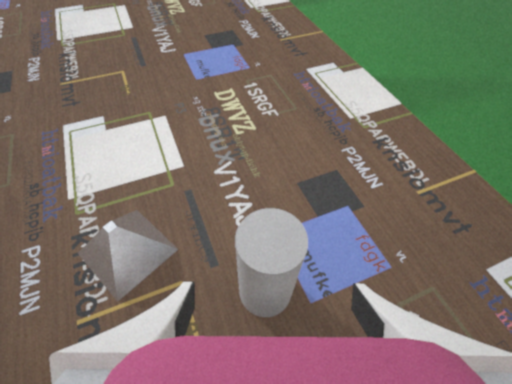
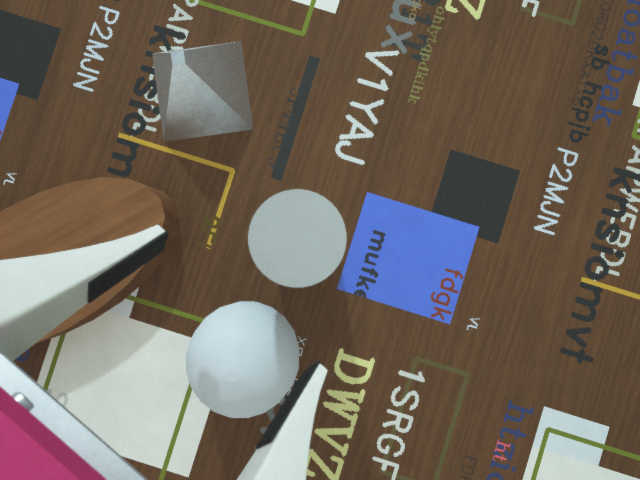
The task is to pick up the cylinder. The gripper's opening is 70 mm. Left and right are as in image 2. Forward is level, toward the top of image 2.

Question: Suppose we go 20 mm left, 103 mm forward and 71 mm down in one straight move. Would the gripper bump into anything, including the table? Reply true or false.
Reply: true
